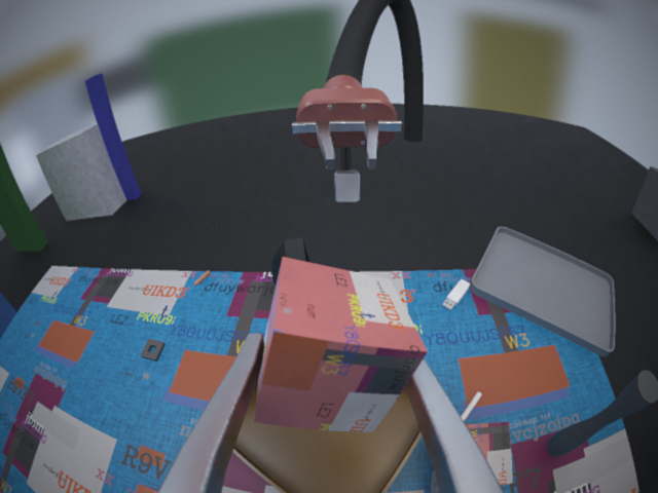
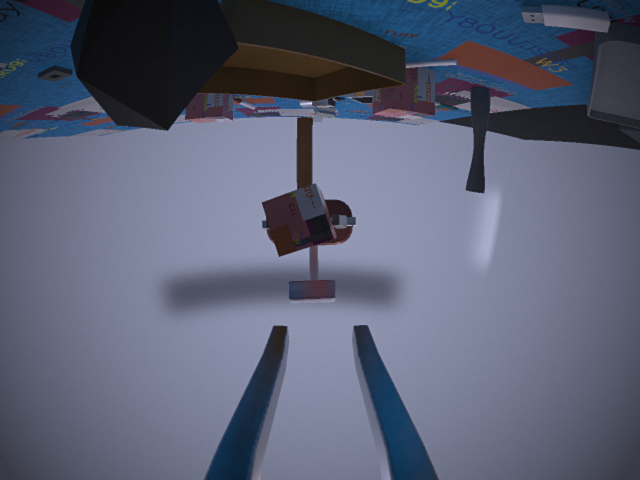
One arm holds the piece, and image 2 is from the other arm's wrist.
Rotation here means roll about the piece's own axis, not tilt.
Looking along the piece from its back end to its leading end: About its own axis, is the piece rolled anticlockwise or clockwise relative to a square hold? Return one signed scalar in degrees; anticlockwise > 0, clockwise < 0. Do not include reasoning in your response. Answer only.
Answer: -16
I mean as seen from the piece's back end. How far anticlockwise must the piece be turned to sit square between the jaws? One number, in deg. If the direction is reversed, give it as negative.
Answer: 16
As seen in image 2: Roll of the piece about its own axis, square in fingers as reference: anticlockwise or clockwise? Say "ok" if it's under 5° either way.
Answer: Anticlockwise
